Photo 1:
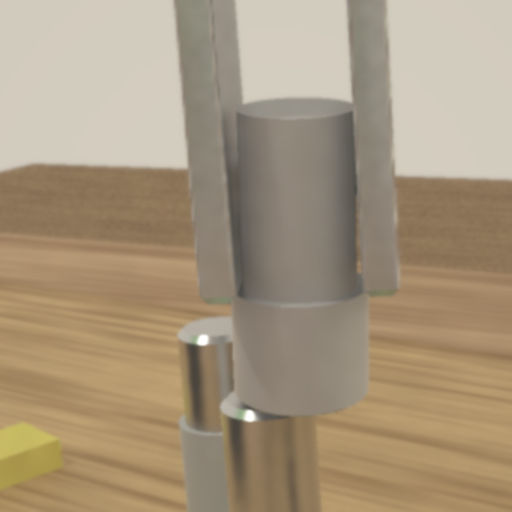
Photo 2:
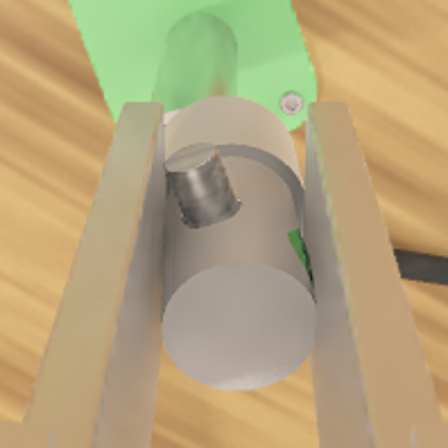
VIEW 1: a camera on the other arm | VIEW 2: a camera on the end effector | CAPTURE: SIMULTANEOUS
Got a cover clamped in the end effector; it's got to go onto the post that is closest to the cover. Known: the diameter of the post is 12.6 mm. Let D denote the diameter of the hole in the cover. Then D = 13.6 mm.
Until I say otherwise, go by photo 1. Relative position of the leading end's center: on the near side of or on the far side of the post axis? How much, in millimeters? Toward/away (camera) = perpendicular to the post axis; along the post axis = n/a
0 mm
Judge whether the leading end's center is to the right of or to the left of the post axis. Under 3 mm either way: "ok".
Right
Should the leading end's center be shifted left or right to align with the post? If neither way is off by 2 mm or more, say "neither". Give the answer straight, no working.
Left
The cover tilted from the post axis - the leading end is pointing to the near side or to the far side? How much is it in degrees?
4° to the far side
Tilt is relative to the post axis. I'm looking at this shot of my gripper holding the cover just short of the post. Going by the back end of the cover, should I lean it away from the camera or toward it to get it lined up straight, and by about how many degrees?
Away from the camera, 4°
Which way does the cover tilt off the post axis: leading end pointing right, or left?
Left
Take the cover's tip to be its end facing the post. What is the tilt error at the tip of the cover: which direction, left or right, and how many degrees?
Left, 3°
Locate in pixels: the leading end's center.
[301, 388]
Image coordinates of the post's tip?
[266, 396]
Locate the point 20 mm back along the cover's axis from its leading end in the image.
[298, 243]
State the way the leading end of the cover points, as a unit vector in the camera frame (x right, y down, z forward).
[0.03, 0.95, 0.30]
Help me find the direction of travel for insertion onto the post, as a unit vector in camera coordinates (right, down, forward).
[0.07, 0.97, 0.23]
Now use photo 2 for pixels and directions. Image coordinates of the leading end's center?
[224, 160]
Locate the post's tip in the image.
[187, 158]
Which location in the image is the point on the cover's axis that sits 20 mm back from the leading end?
[232, 239]
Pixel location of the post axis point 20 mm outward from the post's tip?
[179, 225]
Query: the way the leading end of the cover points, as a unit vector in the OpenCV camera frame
[-0.05, -0.27, 0.96]
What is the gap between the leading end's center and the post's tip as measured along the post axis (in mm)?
1
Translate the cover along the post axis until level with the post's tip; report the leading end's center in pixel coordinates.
[224, 158]
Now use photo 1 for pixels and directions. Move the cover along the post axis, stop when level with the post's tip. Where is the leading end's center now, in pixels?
[302, 394]
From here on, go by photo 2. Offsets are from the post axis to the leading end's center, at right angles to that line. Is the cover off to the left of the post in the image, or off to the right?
It's off to the right.
